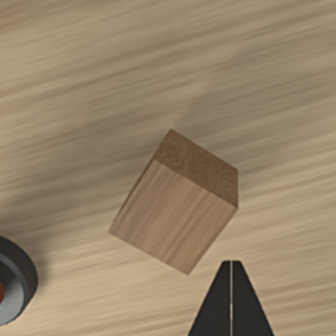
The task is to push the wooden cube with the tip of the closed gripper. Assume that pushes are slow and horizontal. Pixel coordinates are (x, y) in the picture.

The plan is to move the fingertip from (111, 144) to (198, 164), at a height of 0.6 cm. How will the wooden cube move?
It slides, and turns clockwise by about 50° (seen from above).

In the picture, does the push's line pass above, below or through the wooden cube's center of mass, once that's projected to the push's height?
Above it

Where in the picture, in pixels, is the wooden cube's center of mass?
(178, 197)

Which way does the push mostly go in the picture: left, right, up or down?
right
